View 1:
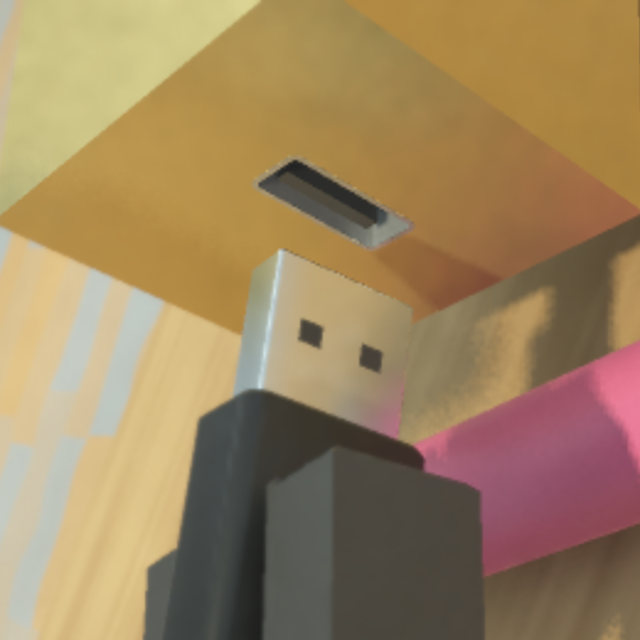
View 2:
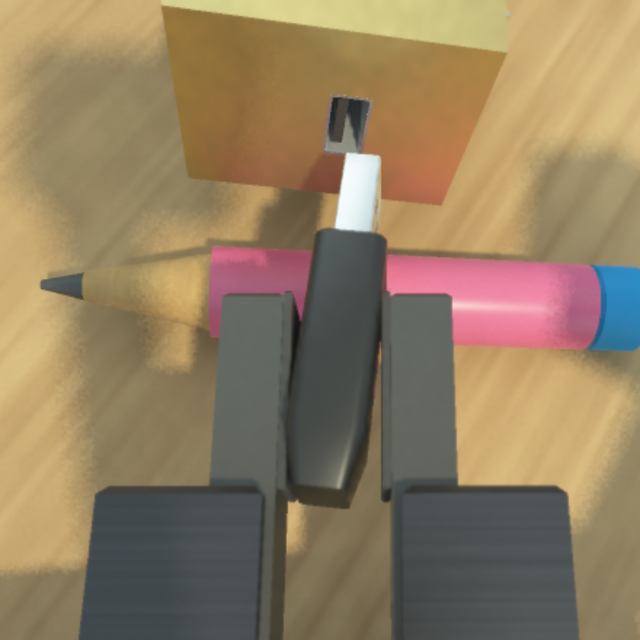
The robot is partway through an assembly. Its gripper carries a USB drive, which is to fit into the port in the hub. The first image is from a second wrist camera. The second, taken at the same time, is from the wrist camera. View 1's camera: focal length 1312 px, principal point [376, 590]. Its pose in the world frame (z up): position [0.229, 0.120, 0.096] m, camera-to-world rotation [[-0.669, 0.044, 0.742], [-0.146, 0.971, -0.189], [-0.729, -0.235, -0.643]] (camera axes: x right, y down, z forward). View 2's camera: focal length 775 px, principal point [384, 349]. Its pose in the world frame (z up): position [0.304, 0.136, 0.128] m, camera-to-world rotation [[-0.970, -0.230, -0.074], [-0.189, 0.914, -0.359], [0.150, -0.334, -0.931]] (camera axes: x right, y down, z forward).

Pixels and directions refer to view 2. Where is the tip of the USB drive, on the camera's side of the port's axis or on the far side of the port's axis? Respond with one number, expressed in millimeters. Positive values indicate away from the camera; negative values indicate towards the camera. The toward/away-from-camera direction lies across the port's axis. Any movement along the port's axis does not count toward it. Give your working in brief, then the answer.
View 2: leading end at [364, 181], port at [346, 127]
View 1: leading end at [334, 287], port at [335, 205]
Let g be the gap along the axis, d the offset away from view 2's camera, and s the offset to the right in view 2
s ≈ 2.7 mm
In view 2 it looks 6.6 mm out along the axis: 0.81 g + 0.59 d - 0.01 s = 6.6
In view 1 it looks 0.3 mm across the axis (right is positive): 0.82 d + 0.57 s = 0.3
Solving: g = 9.3 mm, d = -1.5 mm
Final answer: -1.5
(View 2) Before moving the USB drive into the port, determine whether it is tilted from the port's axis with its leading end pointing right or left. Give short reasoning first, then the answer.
Leading end at [364, 181]
30 mm back along its center line: [335, 395]
If it were straight, that would be at [353, 400]
The difference has a component of 18.2 px left
At about 8.53 px/mm, that's 18.2 / 8.53 = 2.1 mm
Its back end leans asin(2.1 / 30) = 4° that way, so its leading end points right
Final answer: Right
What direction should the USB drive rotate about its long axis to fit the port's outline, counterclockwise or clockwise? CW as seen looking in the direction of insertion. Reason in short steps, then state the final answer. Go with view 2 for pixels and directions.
Across its leading end, its midline runs from [347, 179] to [381, 182]
Matched to the port, that would run from [347, 178] to [380, 184]
So it's rolled about 8° counterclockwise
Final answer: Clockwise
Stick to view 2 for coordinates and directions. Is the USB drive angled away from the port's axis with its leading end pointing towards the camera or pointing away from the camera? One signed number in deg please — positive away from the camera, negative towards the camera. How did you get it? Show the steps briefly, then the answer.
Leading end at [364, 181]
30 mm back along its center line: [335, 395]
If it were straight, that would be at [353, 400]
The difference has a component of 3.1 px towards the camera
At about 2.39 px/mm, that's 3.1 / 2.39 = 1.3 mm
Its back end leans asin(1.3 / 30) = 2° that way, so its leading end points away from the camera
Final answer: 2
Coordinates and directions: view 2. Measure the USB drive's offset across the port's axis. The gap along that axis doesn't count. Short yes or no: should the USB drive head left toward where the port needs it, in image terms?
Yes
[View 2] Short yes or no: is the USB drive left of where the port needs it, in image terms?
No
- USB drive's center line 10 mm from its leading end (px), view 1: [317, 408]
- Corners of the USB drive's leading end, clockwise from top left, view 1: [251, 268], [281, 245], [415, 306], [382, 325]
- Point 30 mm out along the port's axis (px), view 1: [315, 559]
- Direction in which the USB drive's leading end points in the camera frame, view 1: [0.12, -0.95, 0.27]
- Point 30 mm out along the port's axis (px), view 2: [334, 330]
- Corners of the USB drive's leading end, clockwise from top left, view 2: [345, 151], [381, 154], [380, 207], [348, 204]
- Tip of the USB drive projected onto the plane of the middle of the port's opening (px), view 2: [366, 121]
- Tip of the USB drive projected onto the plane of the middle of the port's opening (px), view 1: [340, 182]
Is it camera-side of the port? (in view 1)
Yes.
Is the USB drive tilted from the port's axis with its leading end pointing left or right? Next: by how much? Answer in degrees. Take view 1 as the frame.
4 degrees right
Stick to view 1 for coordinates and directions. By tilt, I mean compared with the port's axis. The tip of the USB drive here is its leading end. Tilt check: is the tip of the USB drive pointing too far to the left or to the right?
right
